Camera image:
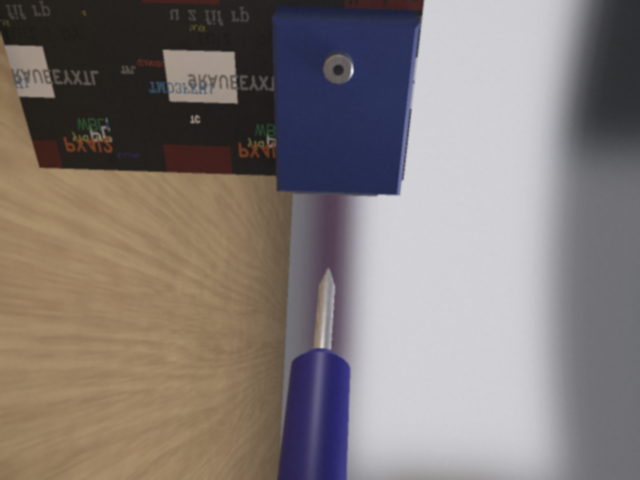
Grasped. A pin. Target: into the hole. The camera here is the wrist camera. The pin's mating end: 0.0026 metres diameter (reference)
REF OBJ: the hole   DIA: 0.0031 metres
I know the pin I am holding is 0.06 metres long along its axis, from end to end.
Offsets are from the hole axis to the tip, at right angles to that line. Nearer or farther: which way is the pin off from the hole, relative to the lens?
Farther
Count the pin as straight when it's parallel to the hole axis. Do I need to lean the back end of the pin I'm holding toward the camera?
Yes.
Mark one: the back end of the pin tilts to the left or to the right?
left
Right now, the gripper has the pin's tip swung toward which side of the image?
Right
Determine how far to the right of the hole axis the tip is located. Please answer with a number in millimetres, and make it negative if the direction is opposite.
-0.7
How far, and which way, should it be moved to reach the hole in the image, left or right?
0.7 mm right
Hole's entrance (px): x=338, y=70
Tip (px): x=328, y=268
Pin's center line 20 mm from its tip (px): x=320, y=372
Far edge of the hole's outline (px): x=338, y=75
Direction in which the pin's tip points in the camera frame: [0.07, -0.71, 0.70]
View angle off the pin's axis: 48 degrees
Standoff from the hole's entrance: 77.6 mm
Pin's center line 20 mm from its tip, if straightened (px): x=325, y=354
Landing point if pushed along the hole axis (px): x=334, y=107
